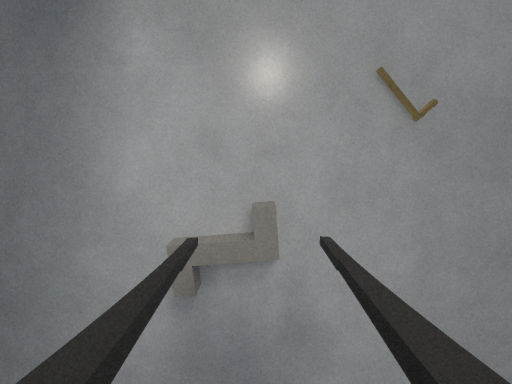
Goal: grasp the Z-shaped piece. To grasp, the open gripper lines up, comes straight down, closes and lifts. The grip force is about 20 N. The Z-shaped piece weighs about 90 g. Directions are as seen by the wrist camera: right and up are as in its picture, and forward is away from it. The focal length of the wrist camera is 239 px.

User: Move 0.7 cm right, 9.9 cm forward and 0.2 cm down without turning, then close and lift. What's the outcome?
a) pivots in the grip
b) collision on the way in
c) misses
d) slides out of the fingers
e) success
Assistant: e

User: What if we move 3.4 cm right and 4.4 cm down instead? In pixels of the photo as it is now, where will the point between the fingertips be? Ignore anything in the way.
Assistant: (313, 311)

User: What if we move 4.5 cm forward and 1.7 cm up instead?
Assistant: (258, 208)
